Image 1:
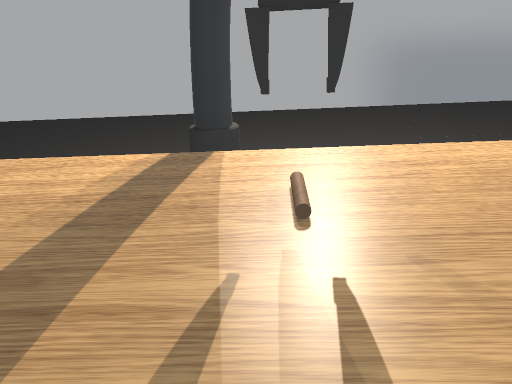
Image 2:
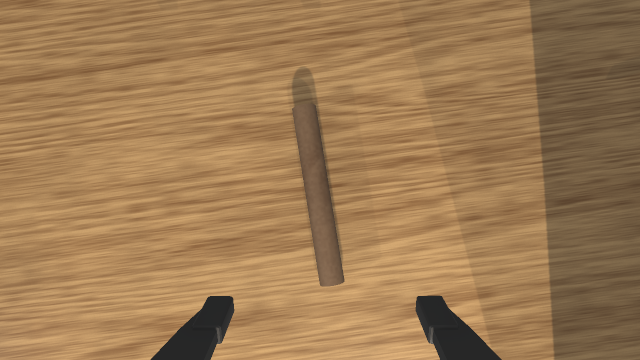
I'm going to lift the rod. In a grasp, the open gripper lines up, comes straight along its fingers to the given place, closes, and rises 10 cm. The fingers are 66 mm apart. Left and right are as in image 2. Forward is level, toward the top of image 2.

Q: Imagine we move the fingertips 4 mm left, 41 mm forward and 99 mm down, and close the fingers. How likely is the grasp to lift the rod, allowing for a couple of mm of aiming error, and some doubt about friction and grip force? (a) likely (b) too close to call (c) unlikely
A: b

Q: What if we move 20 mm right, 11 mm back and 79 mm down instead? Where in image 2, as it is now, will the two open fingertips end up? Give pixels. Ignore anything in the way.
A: [302, 284] and [413, 284]

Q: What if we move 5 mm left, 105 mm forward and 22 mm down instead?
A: [239, 52] and [386, 50]

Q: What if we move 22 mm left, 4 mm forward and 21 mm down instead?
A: [196, 279] and [351, 278]

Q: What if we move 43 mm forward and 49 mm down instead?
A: [260, 191] and [388, 190]

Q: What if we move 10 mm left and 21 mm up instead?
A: [183, 323] and [402, 322]

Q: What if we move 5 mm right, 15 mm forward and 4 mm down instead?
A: [250, 259] and [424, 259]

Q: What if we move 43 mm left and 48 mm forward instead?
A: [121, 174] and [297, 173]
